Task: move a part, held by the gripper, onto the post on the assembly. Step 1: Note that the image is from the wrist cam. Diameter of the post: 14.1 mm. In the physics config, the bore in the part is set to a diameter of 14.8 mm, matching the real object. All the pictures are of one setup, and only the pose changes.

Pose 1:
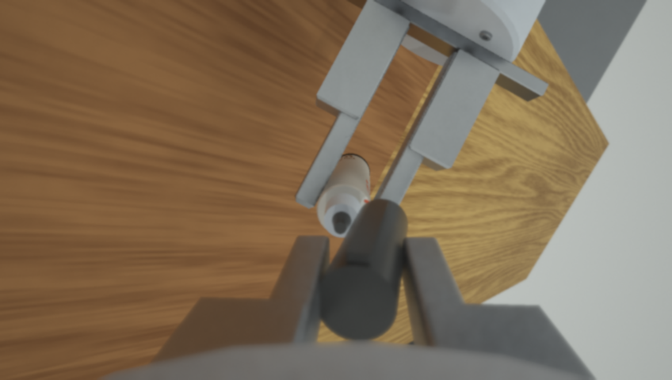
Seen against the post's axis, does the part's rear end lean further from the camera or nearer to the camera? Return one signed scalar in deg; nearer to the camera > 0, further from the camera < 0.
0
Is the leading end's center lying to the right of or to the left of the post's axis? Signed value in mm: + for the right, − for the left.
+13.9
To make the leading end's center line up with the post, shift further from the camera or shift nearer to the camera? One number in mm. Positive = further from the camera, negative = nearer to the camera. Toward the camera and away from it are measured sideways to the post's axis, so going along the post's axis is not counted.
+2.8
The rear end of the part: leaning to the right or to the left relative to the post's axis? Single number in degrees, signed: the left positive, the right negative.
+7
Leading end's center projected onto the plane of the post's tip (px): (381,222)
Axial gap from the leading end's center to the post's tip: 1.5 mm

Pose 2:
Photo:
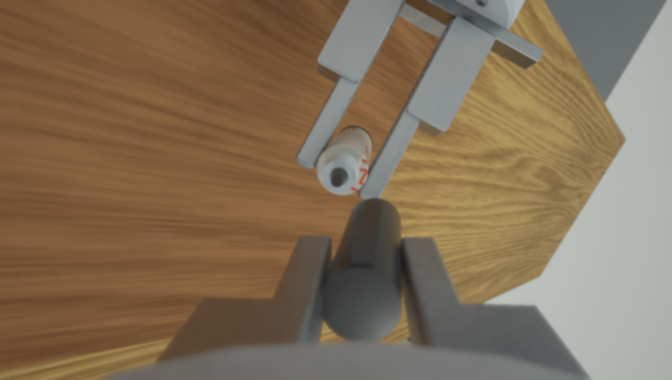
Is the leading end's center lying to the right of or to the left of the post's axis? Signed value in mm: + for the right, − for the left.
+16.0
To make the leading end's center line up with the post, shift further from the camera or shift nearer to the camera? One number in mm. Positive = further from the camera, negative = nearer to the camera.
-8.1
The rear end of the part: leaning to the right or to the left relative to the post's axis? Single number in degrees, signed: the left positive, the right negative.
+2
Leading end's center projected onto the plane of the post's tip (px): (375,212)
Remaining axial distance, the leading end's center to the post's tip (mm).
Can't tell exactly from nearly end-on: roughly 3 to 20 mm. A side view would settle it.
